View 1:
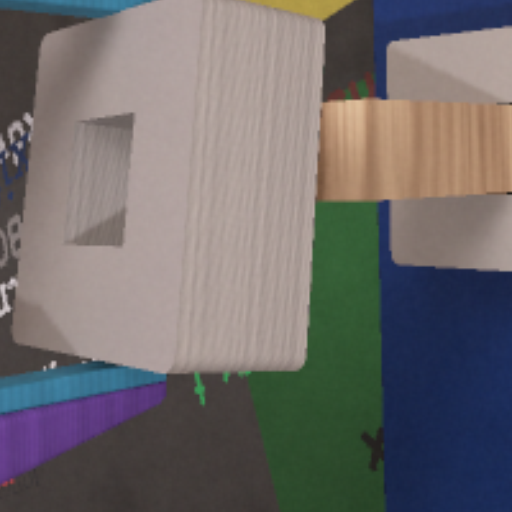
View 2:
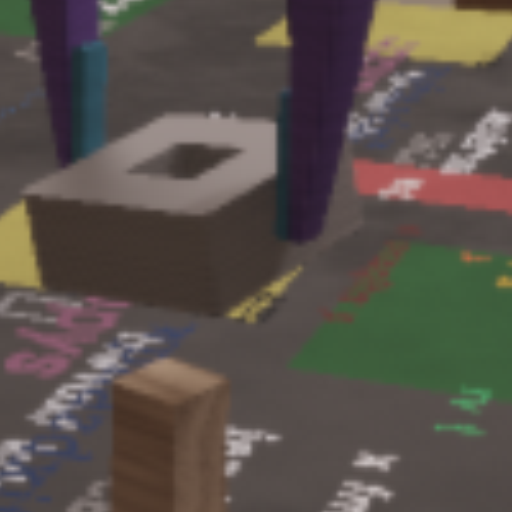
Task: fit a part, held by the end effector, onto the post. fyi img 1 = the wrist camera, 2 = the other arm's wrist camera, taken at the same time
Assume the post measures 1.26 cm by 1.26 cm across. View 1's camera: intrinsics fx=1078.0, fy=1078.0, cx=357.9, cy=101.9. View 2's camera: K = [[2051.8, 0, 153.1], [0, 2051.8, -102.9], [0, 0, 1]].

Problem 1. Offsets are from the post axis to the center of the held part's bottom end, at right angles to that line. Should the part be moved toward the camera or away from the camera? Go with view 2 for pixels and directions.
away from the camera

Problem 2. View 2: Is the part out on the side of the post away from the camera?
No

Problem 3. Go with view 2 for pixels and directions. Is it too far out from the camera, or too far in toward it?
Too far in toward the camera, 1.8 mm.

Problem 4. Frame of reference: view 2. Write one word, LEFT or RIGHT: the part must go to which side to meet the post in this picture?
LEFT

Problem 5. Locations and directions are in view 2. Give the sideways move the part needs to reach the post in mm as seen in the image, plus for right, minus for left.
-4.6 mm

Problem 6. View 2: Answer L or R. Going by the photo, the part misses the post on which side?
R

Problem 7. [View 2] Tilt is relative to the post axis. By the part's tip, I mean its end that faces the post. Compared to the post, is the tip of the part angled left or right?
Right.
